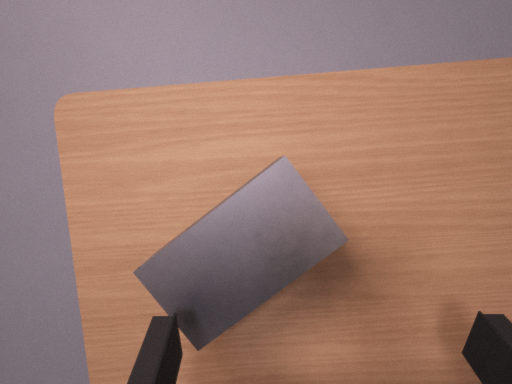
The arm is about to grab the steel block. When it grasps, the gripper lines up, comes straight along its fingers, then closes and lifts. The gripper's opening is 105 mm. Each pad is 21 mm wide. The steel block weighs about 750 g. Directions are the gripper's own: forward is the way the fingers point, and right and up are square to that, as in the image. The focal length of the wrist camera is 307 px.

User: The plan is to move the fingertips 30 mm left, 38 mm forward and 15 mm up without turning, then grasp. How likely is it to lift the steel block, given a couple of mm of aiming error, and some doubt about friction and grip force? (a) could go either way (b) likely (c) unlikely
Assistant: b

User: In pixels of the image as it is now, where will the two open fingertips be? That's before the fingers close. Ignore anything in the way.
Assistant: (128, 241) and (359, 239)

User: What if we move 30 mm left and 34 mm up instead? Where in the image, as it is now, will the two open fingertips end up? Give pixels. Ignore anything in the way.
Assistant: (72, 259) and (403, 257)
